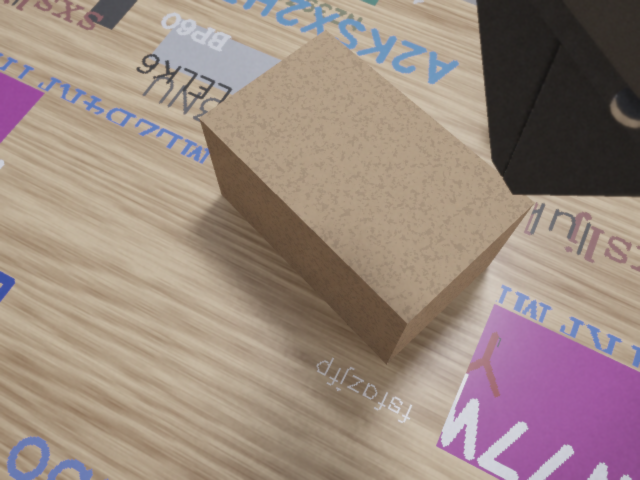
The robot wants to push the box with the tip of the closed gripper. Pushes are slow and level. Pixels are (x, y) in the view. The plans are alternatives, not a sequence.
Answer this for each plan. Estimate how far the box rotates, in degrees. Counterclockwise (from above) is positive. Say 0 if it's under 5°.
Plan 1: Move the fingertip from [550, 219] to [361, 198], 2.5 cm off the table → -20
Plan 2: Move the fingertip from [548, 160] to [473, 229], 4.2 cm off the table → -16
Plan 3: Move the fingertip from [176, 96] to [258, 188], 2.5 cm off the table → 22
